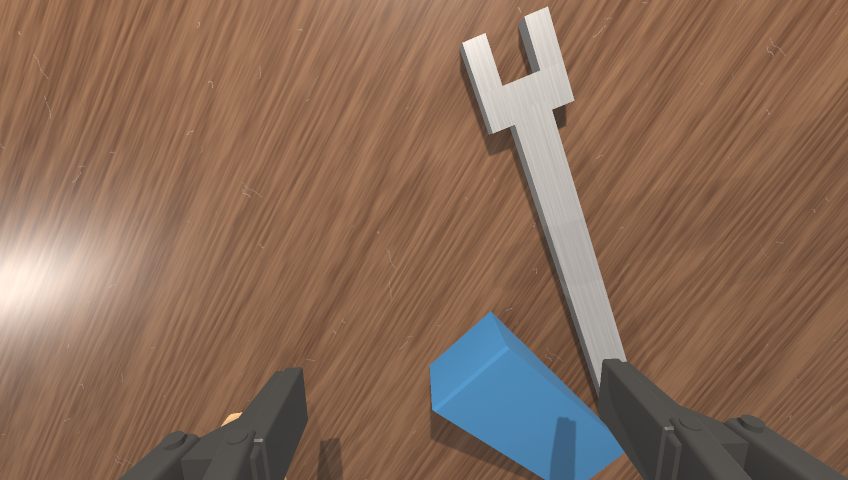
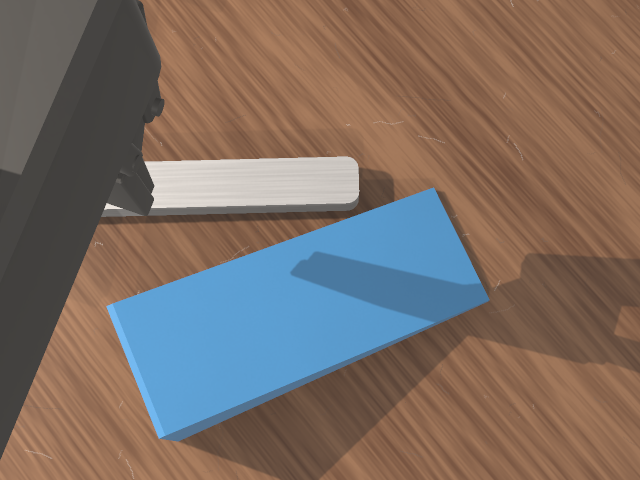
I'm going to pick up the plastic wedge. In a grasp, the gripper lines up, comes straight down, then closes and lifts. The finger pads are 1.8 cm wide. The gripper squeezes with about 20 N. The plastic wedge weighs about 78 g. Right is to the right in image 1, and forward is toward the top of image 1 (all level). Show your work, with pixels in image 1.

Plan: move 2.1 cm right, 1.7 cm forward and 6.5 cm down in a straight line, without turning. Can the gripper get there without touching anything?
Path of the gripper's tip: (453, 390) to (483, 277)
Height above the table: 6.2 cm to -0.2 cm
After 5.8 cm, a finger hits the wrench at (584, 308).
Answer: No
